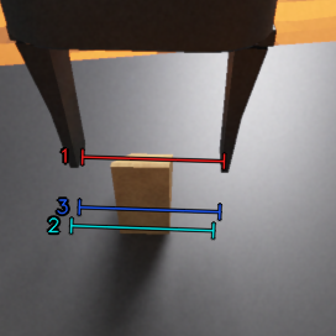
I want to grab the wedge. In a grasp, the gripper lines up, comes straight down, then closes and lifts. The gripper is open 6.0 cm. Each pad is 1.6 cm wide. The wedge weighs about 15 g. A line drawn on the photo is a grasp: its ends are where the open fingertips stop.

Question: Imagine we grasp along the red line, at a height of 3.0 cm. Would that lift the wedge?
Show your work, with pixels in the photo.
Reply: Open fingertips: (82, 157) and (224, 161)
Way in: clear.
The fingers overlap it by 0.6 cm from their tips.
Width at the pads: 2.2 cm
Once gripped, the pads press on it head-on.
Weight: about 15 g
Center of mass: (146, 182), 0.6 cm horizontally from the middle of where it's gripped
The pads can hold that.
Answer: Yes
